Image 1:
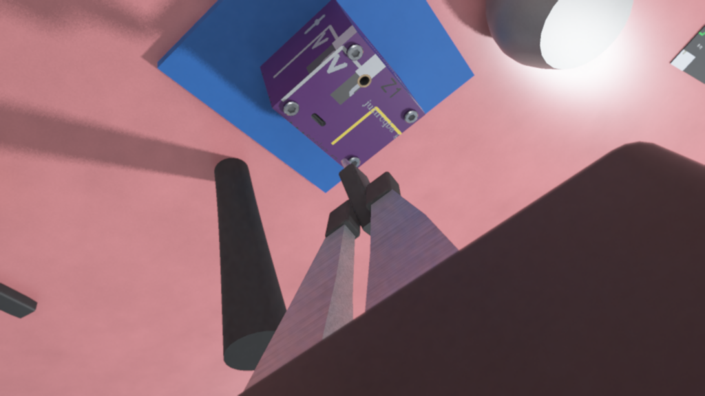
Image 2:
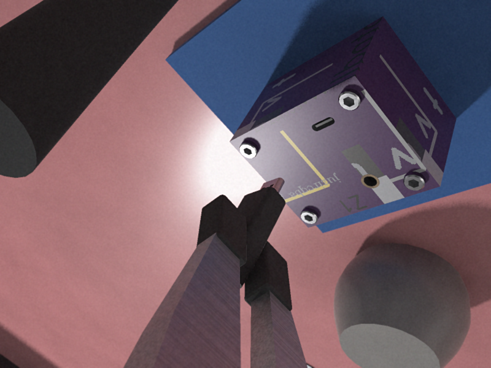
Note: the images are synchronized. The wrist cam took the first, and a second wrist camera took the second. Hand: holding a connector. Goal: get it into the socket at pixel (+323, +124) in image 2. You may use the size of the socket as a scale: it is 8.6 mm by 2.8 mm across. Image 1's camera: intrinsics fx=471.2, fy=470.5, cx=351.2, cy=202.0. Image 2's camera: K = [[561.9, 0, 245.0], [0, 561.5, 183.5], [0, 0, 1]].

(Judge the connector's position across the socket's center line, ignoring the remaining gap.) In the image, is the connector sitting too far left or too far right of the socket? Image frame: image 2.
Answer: Left
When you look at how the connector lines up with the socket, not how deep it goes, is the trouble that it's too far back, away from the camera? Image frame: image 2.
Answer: Yes
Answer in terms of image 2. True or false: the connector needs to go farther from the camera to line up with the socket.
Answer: False
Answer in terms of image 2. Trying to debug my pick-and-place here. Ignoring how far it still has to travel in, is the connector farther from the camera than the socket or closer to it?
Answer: Farther
